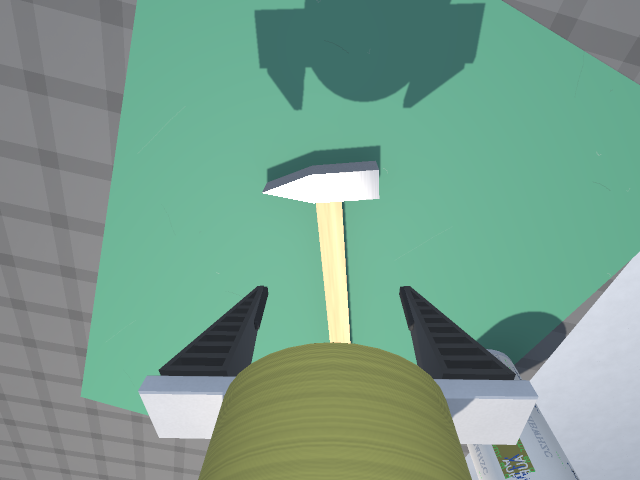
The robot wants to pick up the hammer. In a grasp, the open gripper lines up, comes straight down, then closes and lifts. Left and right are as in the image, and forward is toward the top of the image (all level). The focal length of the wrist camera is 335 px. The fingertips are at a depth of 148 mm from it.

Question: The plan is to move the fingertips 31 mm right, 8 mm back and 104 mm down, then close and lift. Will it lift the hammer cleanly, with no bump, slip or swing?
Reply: No.

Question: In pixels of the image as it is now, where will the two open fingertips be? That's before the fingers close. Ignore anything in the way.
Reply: [336, 209] and [416, 208]

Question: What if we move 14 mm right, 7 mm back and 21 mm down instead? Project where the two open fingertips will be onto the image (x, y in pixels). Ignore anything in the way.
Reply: [304, 275] and [419, 275]

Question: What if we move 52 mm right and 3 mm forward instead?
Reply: [387, 285] and [523, 286]

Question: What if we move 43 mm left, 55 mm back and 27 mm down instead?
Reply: [211, 333] and [307, 334]
